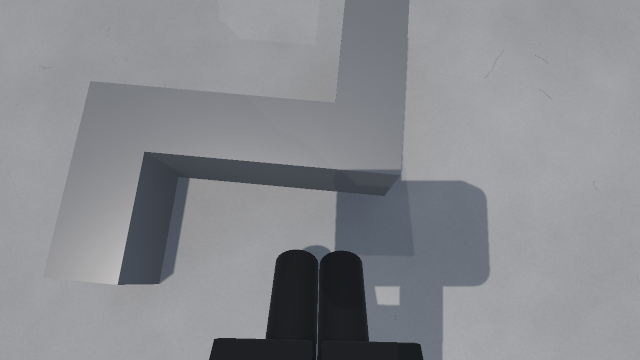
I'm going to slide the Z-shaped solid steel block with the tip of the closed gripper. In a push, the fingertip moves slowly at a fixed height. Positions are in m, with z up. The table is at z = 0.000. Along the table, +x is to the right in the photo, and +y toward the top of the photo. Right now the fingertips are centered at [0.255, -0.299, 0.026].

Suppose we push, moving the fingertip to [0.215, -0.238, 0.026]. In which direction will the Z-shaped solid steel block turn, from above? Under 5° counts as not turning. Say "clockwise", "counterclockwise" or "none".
none

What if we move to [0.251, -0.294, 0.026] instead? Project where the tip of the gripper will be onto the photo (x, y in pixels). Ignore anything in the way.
[306, 243]
